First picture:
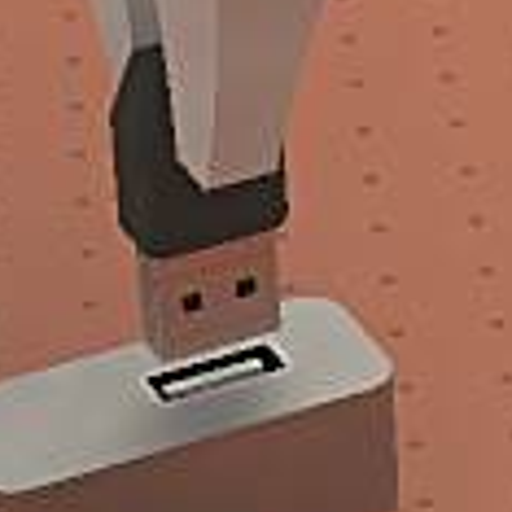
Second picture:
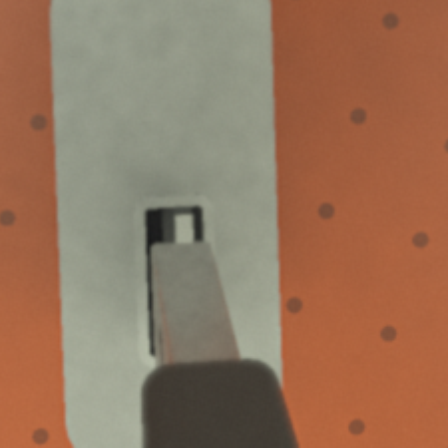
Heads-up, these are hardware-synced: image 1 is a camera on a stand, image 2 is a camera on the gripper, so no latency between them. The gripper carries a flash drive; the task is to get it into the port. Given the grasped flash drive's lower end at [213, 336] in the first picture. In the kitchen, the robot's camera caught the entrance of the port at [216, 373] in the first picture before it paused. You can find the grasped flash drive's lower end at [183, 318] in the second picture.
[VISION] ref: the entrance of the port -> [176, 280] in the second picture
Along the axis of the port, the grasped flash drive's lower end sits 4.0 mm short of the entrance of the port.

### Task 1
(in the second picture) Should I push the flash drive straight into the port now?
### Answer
Yes. It's lined up and straight, so slide it straight in.
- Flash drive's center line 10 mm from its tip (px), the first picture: [205, 243]
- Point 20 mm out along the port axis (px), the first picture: [202, 186]
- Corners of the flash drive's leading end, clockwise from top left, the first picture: [143, 342], [263, 307], [283, 330], [162, 366]
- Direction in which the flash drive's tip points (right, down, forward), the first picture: [0.04, 0.86, 0.52]
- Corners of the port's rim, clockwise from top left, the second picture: [144, 207], [202, 204], [207, 353], [149, 356]
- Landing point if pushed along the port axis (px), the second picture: [176, 280]
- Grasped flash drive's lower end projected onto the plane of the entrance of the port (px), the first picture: [215, 373]
